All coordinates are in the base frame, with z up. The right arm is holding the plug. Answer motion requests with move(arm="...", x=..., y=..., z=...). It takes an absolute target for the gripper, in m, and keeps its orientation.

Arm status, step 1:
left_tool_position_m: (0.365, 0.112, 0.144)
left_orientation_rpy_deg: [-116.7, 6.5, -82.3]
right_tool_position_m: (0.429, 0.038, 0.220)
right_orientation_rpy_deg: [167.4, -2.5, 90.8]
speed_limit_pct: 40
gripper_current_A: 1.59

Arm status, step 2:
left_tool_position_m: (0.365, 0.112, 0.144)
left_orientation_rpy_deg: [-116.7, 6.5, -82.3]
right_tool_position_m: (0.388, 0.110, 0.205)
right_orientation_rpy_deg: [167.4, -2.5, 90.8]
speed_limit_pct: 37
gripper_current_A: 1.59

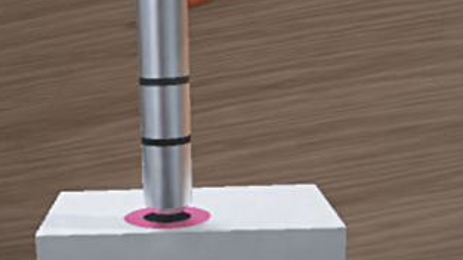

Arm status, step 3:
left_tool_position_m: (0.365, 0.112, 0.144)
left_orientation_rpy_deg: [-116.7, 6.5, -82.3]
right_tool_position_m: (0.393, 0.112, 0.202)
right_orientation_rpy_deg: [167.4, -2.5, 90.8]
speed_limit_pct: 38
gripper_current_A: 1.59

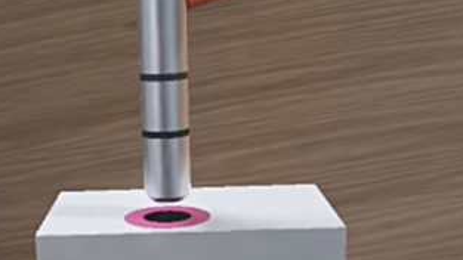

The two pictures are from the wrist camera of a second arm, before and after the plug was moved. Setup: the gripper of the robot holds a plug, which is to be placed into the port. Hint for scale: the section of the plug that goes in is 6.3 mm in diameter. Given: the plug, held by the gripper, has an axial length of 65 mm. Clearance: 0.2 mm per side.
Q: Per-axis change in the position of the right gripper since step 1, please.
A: (-0.036, 0.074, -0.018)

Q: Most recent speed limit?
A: 38%

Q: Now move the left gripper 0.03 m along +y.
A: move(arm="left", x=0.365, y=0.142, z=0.144)
